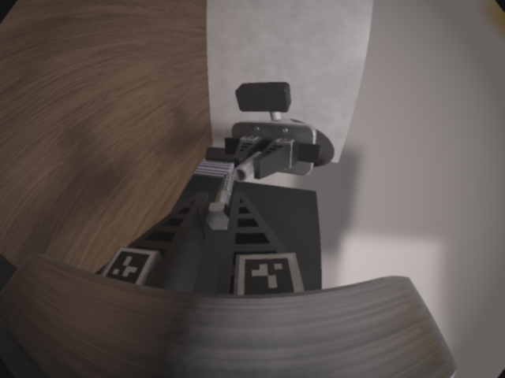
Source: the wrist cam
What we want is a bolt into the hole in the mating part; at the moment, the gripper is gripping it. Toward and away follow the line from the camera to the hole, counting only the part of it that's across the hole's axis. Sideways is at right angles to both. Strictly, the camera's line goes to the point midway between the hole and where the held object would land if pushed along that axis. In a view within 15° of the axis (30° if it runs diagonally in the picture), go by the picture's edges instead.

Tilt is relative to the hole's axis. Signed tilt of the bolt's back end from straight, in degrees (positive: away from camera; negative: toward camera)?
-16°

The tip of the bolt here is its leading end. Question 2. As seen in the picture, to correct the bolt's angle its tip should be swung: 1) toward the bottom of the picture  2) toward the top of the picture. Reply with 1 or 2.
1

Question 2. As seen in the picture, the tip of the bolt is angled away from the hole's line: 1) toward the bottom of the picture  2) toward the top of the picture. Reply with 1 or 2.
2

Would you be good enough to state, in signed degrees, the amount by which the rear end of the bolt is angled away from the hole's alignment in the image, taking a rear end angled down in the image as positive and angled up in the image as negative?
+14°

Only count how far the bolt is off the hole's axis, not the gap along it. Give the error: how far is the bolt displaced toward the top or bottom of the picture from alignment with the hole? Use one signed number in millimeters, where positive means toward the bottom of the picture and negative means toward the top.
-3.3 mm

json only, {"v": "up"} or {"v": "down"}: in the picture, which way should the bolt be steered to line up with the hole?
{"v": "down"}
